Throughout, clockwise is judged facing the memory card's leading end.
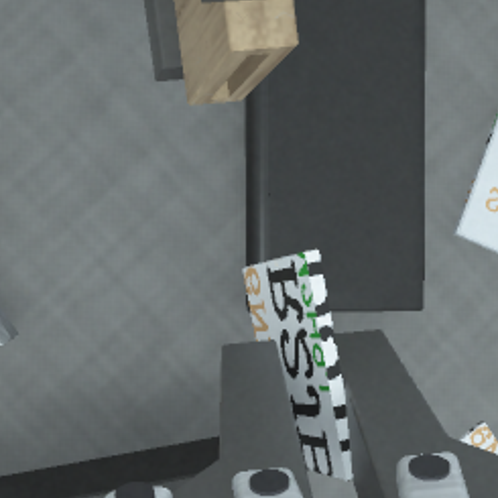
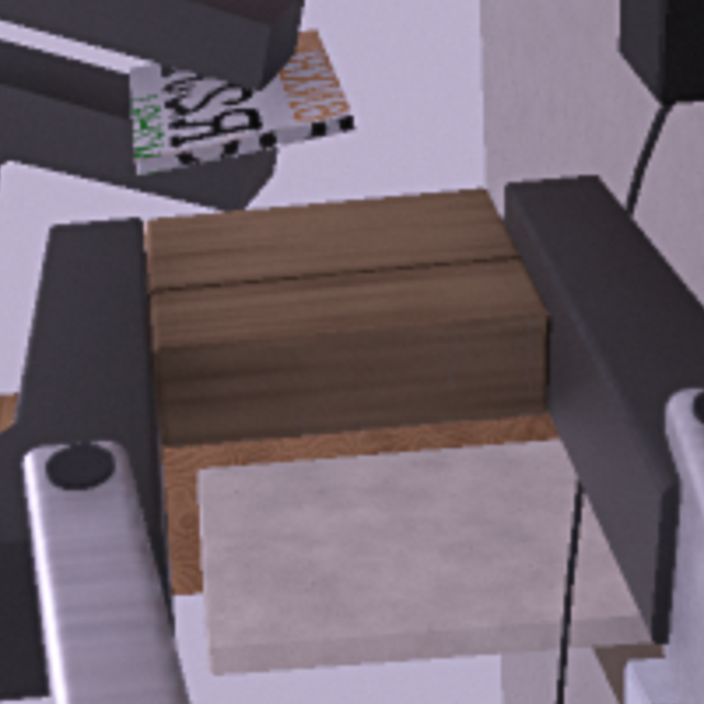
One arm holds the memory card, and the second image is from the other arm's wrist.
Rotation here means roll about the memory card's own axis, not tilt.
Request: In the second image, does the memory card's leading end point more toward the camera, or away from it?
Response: toward

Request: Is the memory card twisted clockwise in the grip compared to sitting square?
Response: no
